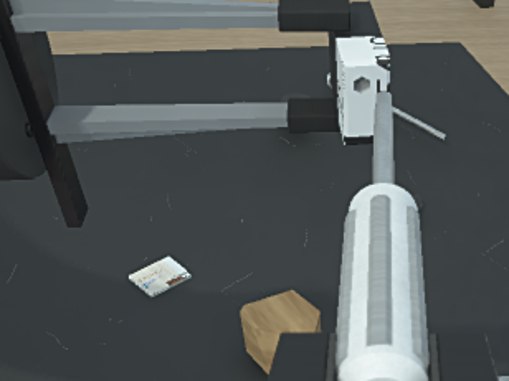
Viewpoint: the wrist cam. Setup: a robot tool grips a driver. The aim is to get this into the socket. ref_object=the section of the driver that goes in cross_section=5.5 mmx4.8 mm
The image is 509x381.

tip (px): (383,98)
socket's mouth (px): (361,85)
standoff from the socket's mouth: 11.2 mm
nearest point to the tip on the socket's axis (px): (366,102)
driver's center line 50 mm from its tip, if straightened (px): (412,190)
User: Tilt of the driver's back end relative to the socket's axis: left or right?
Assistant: left
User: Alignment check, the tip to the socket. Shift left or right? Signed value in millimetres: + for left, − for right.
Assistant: 5.2
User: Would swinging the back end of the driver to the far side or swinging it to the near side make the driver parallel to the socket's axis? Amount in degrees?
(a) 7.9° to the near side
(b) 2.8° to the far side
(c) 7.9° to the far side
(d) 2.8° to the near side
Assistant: c
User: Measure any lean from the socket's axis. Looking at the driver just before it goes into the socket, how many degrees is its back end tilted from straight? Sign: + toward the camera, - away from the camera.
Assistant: +7.9°
